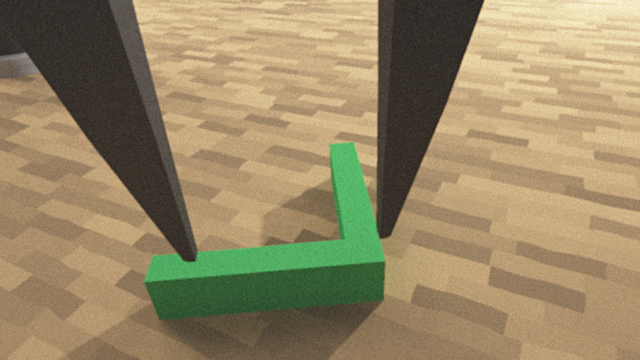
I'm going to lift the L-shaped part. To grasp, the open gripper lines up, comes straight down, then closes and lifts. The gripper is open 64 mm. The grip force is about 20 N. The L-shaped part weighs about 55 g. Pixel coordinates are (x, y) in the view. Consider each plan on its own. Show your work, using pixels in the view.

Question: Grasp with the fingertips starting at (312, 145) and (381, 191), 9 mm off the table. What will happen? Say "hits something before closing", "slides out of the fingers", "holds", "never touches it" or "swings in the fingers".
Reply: Way in: clear.
The fingers overlap it by 15 mm from their tips.
They meet a corner or a slope.
That's too steep for friction to hold.
Answer: slides out of the fingers

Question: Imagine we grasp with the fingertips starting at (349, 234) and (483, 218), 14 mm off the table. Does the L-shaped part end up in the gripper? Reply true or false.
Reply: Way in: a finger hits the L-shaped part at (350, 222).
Answer: false
